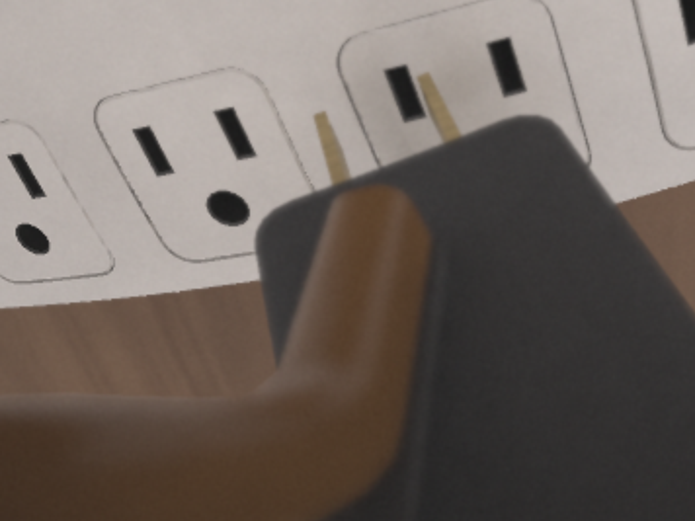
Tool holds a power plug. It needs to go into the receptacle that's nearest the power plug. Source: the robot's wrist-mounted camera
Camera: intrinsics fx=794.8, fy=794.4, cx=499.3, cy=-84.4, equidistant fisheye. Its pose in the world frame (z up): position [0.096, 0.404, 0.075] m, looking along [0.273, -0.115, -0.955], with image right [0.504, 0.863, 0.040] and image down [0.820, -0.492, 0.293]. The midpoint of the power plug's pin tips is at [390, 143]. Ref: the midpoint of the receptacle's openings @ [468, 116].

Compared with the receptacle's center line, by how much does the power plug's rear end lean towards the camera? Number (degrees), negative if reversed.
-4

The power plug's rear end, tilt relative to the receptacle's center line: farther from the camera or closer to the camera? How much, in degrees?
farther, 4°

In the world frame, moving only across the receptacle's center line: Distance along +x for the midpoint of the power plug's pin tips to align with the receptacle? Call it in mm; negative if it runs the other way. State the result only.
3.0

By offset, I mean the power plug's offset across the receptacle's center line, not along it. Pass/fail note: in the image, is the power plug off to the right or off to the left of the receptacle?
Off to the left

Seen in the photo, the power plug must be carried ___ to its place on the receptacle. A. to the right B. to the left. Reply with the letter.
A

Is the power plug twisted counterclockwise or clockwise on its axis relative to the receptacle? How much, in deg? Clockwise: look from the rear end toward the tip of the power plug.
clockwise, 2°

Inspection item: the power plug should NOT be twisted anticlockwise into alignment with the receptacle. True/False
False

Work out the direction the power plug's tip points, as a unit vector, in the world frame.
[-0.24, -0.22, -0.95]

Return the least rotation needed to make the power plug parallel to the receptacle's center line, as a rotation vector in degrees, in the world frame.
[13, -14, 0]

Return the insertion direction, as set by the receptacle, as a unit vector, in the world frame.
[0.00, 0.00, -1.00]

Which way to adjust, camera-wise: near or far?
Near.

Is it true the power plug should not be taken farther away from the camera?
Yes

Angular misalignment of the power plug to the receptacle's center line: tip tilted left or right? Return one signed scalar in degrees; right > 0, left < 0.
-18

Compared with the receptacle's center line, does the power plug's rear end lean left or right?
right
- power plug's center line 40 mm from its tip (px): [507, 415]
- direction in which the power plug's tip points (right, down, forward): [-0.35, -0.36, 0.87]
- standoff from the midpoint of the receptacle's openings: 3.0 mm
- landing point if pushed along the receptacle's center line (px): [392, 130]
